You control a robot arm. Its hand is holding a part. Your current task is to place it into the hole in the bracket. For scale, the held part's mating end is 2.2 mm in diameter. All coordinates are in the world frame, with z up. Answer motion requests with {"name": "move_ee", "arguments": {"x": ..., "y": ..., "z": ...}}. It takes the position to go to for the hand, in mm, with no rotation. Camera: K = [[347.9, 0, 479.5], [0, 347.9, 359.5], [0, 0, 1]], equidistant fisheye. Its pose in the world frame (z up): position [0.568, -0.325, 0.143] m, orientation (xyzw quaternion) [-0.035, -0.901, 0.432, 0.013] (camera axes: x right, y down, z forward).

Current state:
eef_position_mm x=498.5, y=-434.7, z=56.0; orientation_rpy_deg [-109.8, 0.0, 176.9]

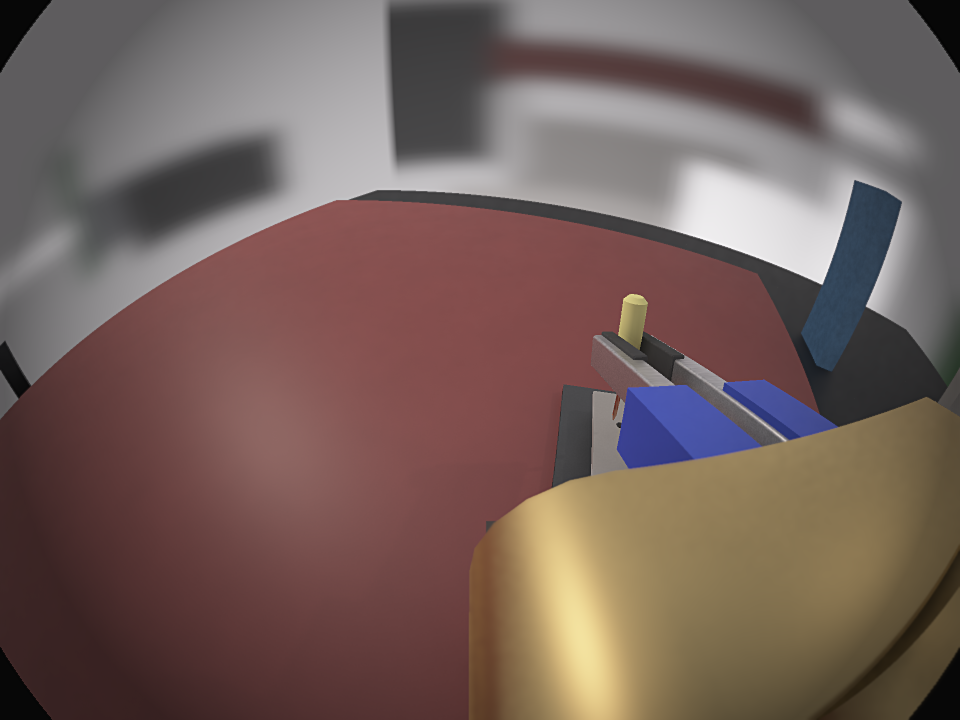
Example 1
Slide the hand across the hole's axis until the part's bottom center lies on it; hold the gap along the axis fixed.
{"name": "move_ee", "arguments": {"x": 492.2, "y": -436.4, "z": 56.0}}

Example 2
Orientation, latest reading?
[-109.8, 0.0, 176.9]
